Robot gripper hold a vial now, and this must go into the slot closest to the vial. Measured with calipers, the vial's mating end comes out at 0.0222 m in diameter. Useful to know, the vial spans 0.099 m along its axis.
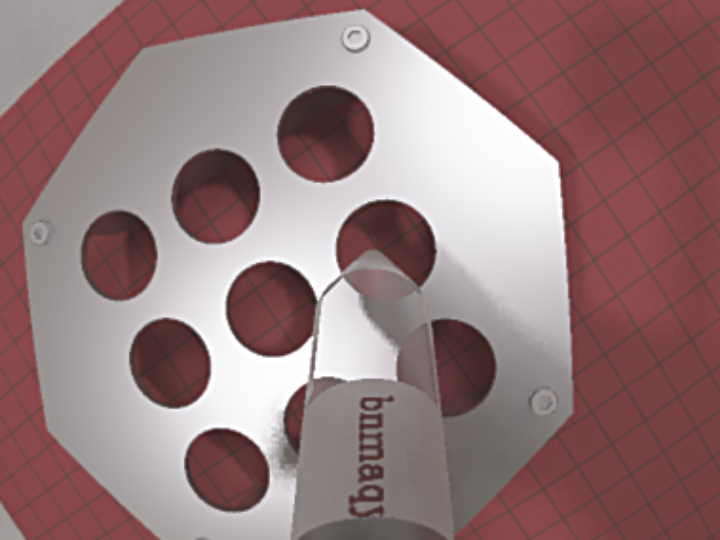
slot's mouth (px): [385, 250]
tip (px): [372, 260]
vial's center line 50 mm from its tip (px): [372, 433]
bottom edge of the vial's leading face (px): [372, 271]
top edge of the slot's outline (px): [385, 199]
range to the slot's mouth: 14.3 cm
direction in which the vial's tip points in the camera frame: [0.00, -0.58, 0.82]
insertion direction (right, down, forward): [0.12, -0.07, 0.99]
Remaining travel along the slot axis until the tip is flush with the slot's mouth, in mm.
Hard to tell from nearly end-on: about 0 to 11 mm. A side view would help.
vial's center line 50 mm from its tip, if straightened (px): [329, 269]
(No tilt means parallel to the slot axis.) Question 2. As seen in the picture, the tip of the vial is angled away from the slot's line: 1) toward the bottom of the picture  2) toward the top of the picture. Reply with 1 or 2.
2
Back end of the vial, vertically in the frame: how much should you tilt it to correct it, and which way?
31°, up
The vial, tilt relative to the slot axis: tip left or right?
left
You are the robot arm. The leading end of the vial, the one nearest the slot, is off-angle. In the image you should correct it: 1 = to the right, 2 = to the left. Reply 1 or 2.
1
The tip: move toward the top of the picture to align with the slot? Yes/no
yes
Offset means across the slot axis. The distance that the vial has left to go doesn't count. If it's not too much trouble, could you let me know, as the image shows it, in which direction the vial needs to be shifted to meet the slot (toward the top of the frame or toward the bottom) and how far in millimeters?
Toward the top of the frame, 2 mm
